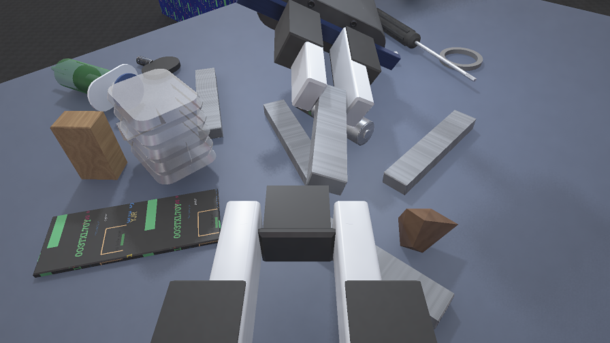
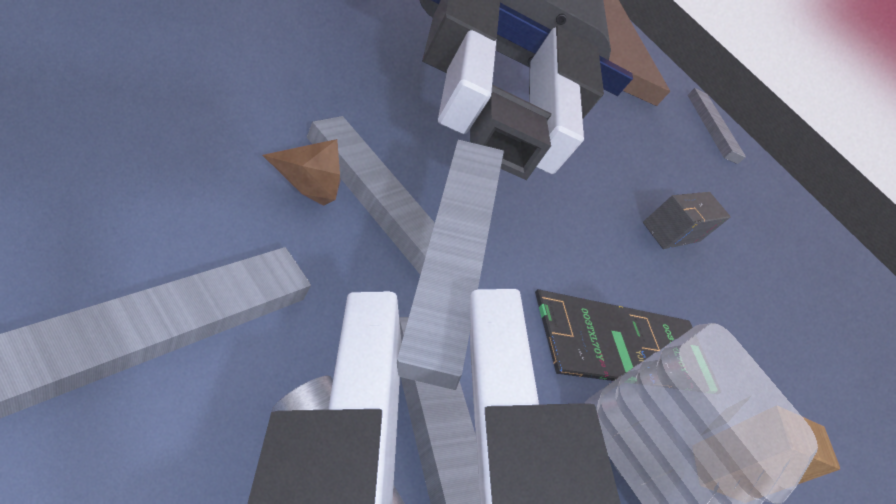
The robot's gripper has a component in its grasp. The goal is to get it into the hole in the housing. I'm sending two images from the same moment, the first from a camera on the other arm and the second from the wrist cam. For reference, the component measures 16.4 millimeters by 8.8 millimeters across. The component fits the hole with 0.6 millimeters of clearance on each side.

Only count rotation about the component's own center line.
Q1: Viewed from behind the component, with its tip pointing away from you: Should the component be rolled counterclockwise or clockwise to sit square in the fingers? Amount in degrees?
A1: Counterclockwise, 9.3°
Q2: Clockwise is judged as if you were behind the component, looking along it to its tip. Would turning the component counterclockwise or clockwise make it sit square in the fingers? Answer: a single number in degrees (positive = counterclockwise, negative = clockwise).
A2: 9.3
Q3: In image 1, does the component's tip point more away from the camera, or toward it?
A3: Toward
